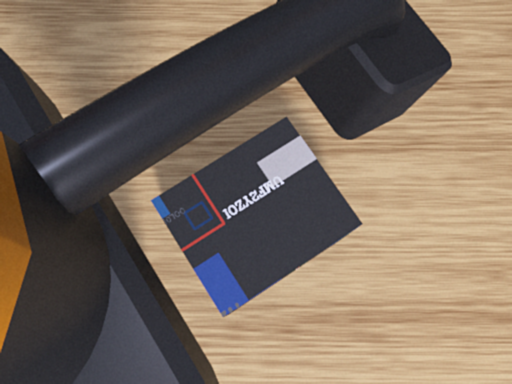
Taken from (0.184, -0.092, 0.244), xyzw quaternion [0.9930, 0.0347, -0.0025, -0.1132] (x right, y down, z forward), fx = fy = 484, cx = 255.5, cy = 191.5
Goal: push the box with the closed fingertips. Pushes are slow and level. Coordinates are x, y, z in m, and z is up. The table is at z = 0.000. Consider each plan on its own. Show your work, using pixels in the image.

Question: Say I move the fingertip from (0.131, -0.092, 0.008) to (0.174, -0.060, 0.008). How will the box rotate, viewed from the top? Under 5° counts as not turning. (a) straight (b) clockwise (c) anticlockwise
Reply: Center of mass: (256, 220)
Path: (143, 297) to (237, 237)
The line of the push goes through the center of mass.
That leaves almost no lever to turn it.
Answer: a

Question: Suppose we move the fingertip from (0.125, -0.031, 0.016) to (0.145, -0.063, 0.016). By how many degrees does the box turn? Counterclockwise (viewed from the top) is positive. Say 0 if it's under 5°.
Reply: Center of mass: (256, 220)
Path: (141, 167) to (176, 236)
Looking along the push, its line passes 0.037 m right of the center of mass.
Pushing on the right turns it counterclockwise.
Answer: 22

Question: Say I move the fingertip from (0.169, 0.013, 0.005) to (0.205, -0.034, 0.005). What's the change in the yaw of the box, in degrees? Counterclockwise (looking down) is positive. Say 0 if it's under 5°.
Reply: Center of mass: (256, 220)
Path: (239, 100) to (302, 191)
Looking along the push, its line passes 0.029 m left of the center of mass.
Pushing on the left turns it clockwise.
Answer: -36

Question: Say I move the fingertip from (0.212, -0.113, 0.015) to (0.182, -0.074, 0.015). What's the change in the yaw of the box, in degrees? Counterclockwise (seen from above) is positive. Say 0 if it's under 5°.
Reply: Center of mass: (256, 220)
Path: (312, 356) to (252, 264)
Looking along the push, its line passes 0.012 m left of the center of mass.
Pushing on the left turns it clockwise.
Answer: -12

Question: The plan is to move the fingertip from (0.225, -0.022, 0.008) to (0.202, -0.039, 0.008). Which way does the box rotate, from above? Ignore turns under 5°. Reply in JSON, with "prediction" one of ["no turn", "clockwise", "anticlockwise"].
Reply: Center of mass: (256, 220)
Path: (344, 169) to (297, 198)
The line of the push goes through the center of mass.
That leaves almost no lever to turn it.
Answer: {"prediction": "no turn"}

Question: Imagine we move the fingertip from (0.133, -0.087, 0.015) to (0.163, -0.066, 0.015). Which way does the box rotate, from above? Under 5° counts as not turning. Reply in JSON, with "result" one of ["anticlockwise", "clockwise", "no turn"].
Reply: Center of mass: (256, 220)
Path: (145, 284) to (213, 246)
The line of the push goes through the center of mass.
That leaves almost no lever to turn it.
Answer: {"result": "no turn"}
